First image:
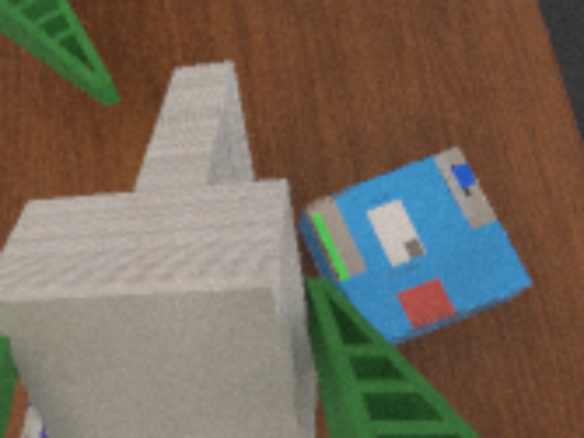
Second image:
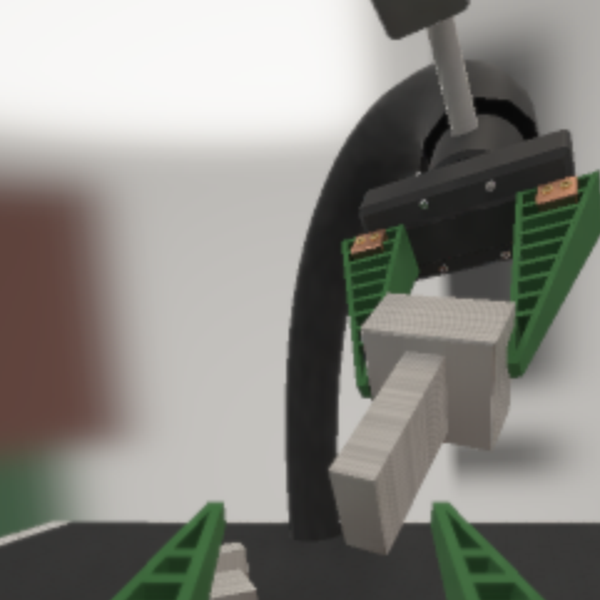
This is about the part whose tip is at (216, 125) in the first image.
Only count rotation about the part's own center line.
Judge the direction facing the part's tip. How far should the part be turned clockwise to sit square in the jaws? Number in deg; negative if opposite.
-12

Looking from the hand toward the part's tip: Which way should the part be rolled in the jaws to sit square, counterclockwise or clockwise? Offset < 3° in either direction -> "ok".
Clockwise

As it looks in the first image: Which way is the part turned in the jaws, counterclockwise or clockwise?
Counterclockwise

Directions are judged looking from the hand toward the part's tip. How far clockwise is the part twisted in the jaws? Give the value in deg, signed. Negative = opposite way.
-12

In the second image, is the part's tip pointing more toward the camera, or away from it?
Toward
